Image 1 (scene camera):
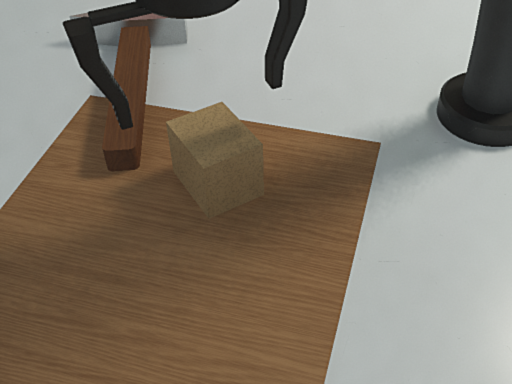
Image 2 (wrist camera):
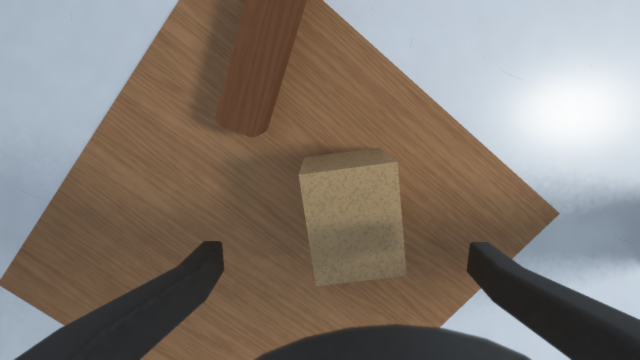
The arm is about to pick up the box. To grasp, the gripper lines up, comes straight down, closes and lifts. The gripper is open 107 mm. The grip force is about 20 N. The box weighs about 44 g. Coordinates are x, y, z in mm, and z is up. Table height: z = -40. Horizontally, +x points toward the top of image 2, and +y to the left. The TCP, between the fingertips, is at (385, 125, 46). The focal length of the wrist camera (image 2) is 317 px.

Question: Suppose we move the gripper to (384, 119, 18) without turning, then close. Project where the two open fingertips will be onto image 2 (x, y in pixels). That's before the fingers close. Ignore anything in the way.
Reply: (251, 233) and (455, 234)

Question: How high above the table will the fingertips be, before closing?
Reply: 58 mm

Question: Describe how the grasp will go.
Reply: The fingers miss it, and close on air.

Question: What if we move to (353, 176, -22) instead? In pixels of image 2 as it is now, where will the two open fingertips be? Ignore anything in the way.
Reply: (182, 252) and (340, 252)

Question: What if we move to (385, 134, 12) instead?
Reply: (225, 227) and (423, 228)
